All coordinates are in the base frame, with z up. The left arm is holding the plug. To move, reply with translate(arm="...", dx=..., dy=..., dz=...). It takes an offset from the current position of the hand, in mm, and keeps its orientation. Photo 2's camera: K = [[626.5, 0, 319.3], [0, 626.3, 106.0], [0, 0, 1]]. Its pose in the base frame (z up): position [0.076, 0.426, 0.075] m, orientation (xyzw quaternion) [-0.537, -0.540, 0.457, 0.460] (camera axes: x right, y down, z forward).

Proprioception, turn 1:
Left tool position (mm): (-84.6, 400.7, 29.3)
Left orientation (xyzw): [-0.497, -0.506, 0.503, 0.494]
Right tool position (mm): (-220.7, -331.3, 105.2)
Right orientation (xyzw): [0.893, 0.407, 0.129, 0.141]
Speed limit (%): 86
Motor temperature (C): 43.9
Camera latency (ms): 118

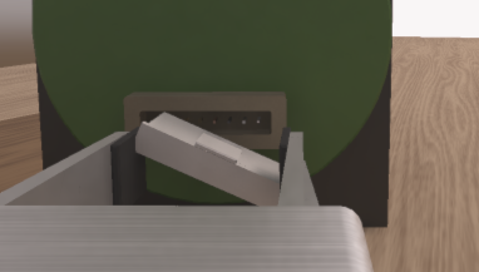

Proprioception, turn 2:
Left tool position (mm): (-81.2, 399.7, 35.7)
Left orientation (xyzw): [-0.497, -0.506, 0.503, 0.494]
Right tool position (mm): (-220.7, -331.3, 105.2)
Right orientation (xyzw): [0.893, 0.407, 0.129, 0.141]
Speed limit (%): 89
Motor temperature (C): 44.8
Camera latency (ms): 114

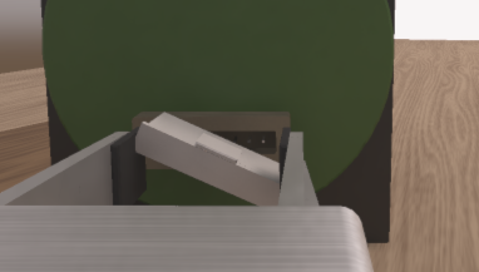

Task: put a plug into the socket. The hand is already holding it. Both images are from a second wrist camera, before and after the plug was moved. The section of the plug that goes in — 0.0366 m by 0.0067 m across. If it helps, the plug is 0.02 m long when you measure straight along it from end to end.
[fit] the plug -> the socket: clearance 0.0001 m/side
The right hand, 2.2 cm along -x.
translate(arm="right", dx=-22.0, dy=0.0, dz=0.0)

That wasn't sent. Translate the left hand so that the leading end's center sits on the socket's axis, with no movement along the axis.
translate(arm="left", dx=0.2, dy=-3.3, dz=-0.1)
